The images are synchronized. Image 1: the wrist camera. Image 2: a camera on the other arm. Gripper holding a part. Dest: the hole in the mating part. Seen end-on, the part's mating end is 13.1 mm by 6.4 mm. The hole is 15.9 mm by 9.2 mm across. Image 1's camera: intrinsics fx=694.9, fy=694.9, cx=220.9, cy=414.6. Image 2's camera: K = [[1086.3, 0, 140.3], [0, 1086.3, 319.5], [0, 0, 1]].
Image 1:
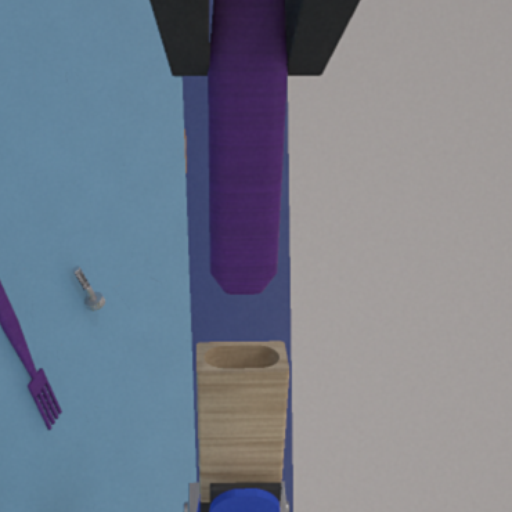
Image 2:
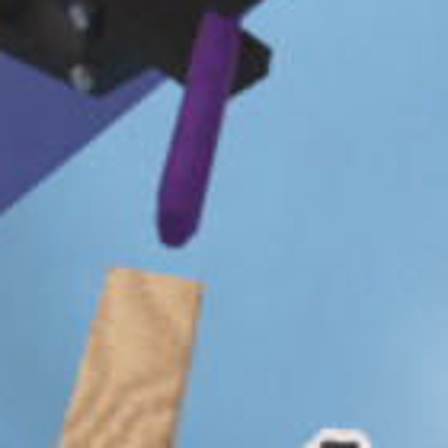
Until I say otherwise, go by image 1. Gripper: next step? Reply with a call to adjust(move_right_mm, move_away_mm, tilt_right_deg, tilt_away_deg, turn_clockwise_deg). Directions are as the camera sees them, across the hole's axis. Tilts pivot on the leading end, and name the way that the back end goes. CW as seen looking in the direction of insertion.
adjust(0.0, 0.0, 0, 0, 0)
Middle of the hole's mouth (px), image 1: [241, 356]
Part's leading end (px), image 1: [243, 290]
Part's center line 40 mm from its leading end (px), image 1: [247, 66]
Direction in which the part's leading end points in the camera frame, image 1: [0.00, 0.80, 0.59]
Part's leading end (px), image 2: [173, 230]
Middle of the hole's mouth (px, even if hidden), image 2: [152, 317]
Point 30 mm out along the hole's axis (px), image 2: [191, 157]
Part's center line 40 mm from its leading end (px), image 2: [218, 45]
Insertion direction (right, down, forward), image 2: [-0.20, 0.79, -0.57]
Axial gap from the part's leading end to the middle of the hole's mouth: 15 mm
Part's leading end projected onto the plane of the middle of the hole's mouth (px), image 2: [152, 317]
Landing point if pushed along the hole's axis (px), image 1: [241, 356]
